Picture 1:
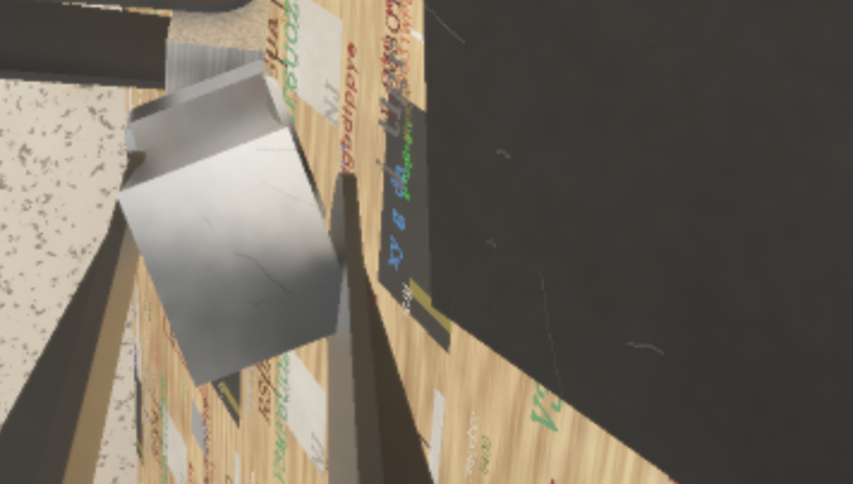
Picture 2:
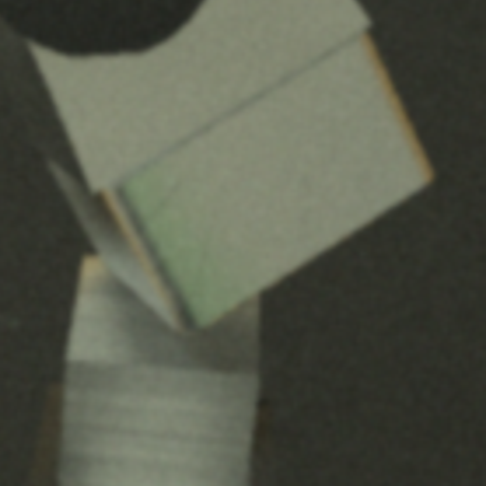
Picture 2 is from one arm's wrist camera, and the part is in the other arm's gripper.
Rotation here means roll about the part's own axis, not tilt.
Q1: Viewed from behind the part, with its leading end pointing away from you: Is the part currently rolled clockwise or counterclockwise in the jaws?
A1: counterclockwise

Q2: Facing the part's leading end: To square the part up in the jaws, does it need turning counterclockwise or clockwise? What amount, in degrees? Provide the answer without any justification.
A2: 26° counterclockwise
